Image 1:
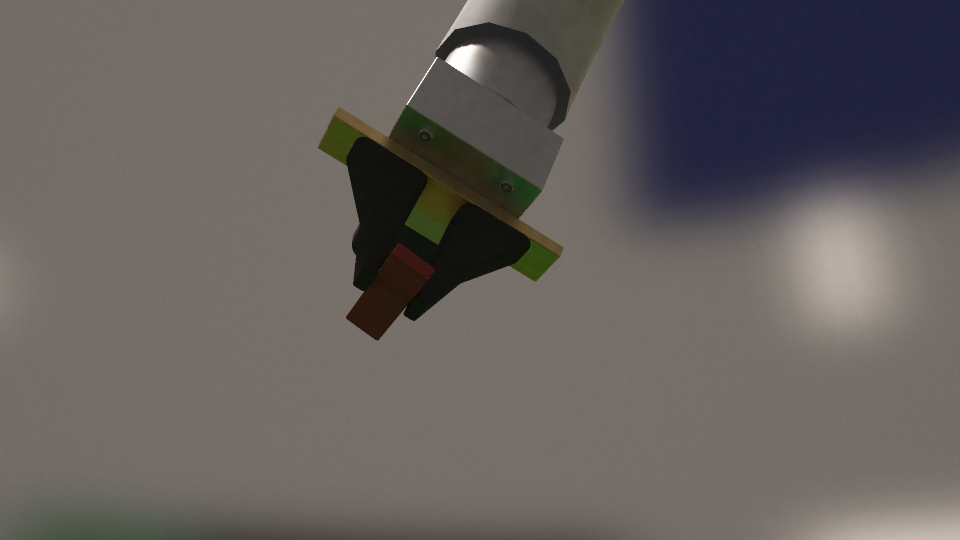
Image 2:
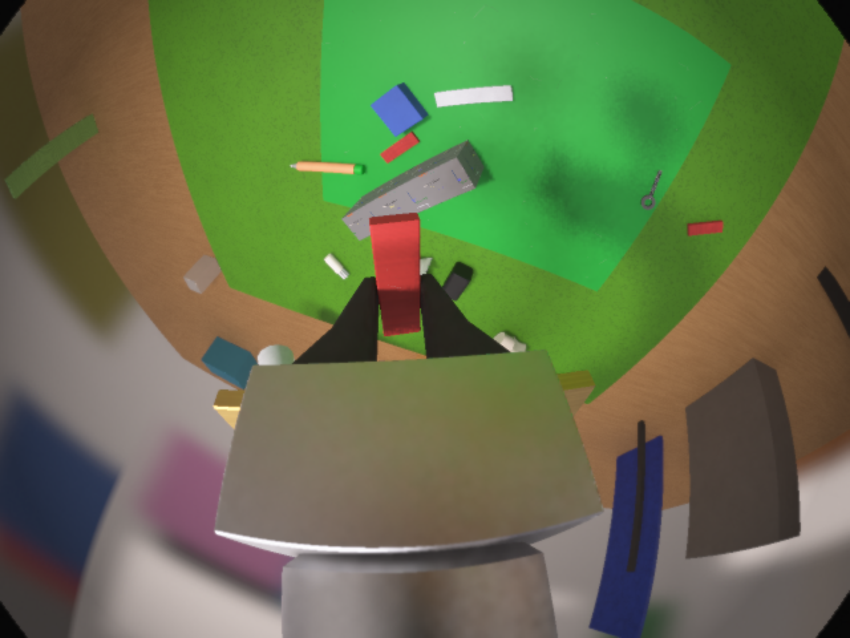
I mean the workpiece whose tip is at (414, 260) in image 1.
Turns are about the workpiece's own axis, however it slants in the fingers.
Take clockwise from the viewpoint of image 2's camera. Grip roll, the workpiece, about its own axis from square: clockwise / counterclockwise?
counterclockwise

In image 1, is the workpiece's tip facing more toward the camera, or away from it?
toward

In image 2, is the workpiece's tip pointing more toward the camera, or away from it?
away
